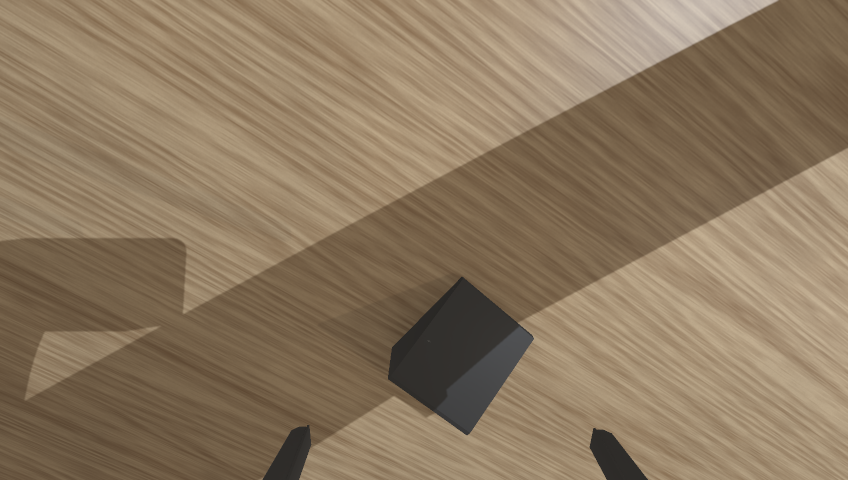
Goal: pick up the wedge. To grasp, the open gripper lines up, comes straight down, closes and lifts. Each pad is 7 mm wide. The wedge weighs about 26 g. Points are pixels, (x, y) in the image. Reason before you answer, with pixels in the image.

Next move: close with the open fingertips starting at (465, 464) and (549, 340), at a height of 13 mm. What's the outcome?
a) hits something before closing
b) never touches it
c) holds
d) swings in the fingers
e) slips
Way in: clear.
Between the pads: nothing. They close 3 mm to the side of it.
Answer: b
